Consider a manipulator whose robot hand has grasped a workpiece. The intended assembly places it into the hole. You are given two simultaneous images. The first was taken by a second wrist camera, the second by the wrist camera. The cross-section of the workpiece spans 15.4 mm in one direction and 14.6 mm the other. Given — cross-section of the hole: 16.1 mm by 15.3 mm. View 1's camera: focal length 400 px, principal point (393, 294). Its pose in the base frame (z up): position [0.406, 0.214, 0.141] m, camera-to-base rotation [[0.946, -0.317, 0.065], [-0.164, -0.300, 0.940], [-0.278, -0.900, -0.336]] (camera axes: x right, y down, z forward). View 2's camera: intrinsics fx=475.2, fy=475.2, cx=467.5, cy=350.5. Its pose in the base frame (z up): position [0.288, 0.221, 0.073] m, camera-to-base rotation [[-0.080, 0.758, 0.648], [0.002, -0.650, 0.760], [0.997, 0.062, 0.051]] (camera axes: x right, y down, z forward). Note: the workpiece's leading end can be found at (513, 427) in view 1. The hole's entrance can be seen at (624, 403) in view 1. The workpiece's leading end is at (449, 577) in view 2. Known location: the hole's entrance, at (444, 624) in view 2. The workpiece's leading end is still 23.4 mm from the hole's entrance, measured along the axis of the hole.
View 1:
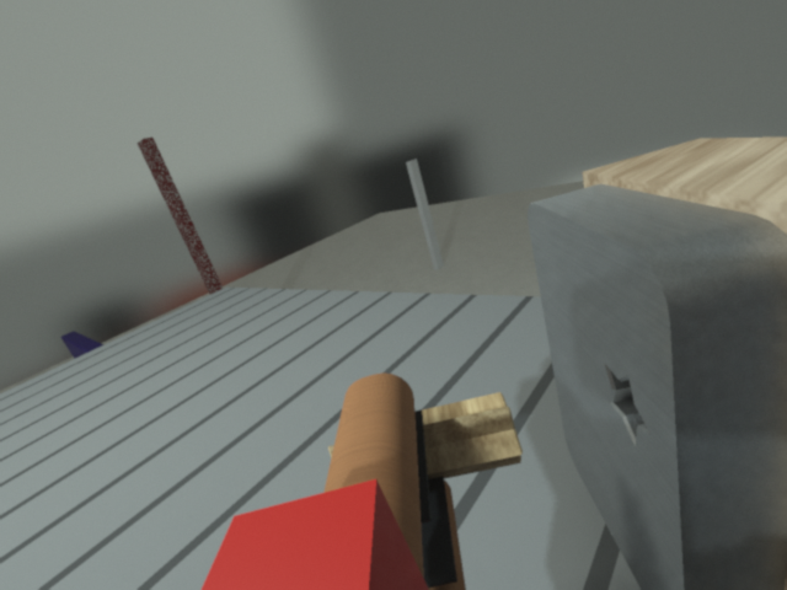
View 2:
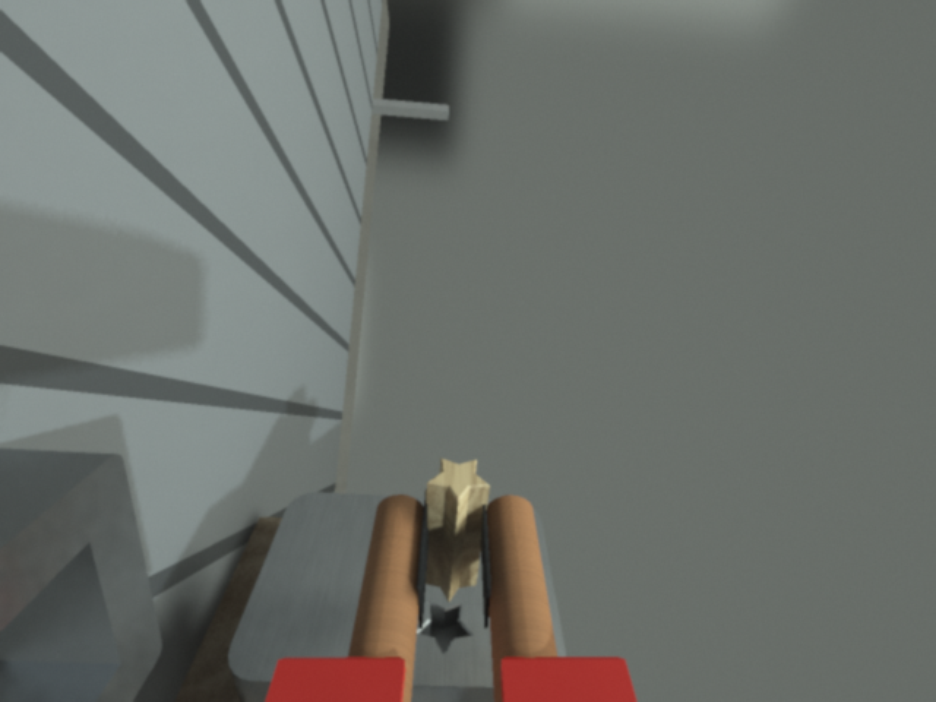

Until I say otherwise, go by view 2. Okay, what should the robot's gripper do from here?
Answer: It's lined up and straight, so guide it straight in.
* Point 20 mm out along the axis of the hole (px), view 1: (529, 424)
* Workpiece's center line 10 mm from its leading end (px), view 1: (468, 437)
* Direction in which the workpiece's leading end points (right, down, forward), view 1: [0.96, -0.25, -0.12]
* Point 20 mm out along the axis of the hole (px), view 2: (448, 584)
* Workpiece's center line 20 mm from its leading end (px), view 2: (453, 530)
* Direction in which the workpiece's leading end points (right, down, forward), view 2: [-0.08, 0.87, 0.49]
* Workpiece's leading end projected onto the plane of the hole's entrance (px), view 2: (444, 624)
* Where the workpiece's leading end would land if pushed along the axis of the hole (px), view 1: (624, 403)
